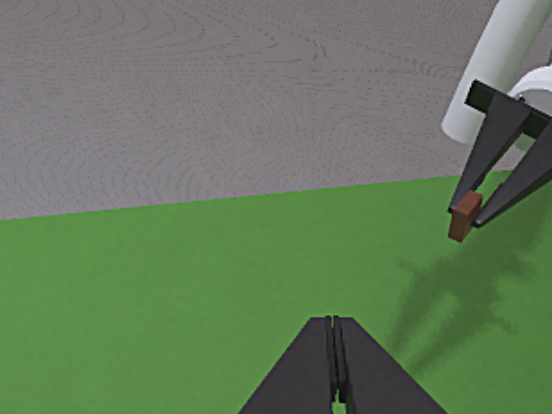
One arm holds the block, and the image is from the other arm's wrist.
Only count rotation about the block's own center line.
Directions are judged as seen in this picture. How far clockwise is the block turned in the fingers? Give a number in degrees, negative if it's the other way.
-9
